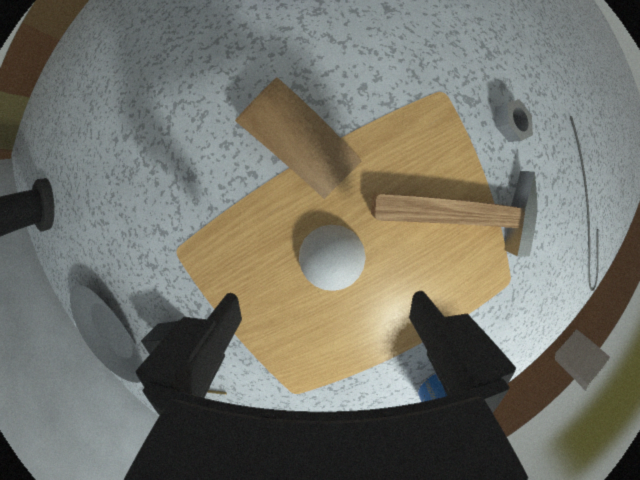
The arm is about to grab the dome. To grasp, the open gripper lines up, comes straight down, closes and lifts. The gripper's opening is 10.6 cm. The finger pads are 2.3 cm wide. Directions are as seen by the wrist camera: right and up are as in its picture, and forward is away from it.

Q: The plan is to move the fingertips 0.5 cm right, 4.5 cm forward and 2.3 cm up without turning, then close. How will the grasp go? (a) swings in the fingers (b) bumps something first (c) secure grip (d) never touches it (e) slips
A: e

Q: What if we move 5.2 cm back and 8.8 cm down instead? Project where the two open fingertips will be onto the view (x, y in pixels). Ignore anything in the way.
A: (235, 462) and (416, 461)

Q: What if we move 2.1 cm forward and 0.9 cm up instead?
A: (249, 286) and (399, 285)

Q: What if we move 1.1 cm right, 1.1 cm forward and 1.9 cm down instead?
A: (263, 330) and (416, 326)

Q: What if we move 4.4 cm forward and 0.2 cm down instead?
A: (258, 294) and (389, 292)

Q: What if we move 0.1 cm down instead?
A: (241, 308) and (409, 306)

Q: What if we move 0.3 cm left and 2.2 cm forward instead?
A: (246, 298) and (394, 297)

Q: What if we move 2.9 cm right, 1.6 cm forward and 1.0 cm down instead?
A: (290, 317) and (436, 310)

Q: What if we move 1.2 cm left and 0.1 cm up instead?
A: (223, 304) and (391, 304)
